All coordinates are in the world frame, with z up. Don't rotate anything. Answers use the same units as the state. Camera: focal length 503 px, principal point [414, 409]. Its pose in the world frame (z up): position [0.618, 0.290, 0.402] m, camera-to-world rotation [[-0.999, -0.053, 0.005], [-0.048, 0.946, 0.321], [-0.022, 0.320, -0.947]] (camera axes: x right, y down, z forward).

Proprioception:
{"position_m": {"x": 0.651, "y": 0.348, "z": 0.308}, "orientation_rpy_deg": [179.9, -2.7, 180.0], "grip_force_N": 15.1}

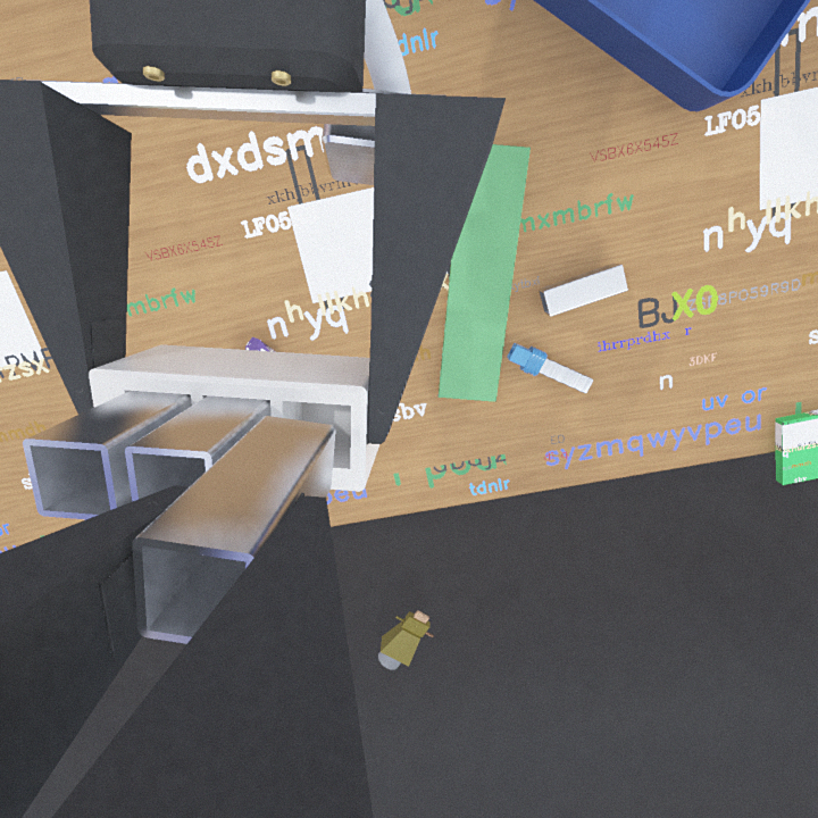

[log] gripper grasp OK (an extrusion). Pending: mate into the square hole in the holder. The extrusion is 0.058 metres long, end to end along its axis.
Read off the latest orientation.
[179.9, -2.7, 180.0]

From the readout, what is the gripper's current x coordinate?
0.651 m

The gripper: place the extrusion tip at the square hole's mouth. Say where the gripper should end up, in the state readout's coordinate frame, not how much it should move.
{"x": 0.648, "y": 0.348, "z": 0.294}

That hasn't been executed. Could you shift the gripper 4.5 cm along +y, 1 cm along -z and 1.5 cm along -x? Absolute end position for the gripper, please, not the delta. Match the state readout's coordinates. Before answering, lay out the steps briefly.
Now at {"x": 0.651, "y": 0.348, "z": 0.308}
Move by {"x": -0.015, "y": 0.045, "z": -0.010}
x: 0.651 - 0.015 = 0.636
y: 0.348 + 0.045 = 0.393
z: 0.308 - 0.010 = 0.298
Answer: {"x": 0.636, "y": 0.393, "z": 0.298}
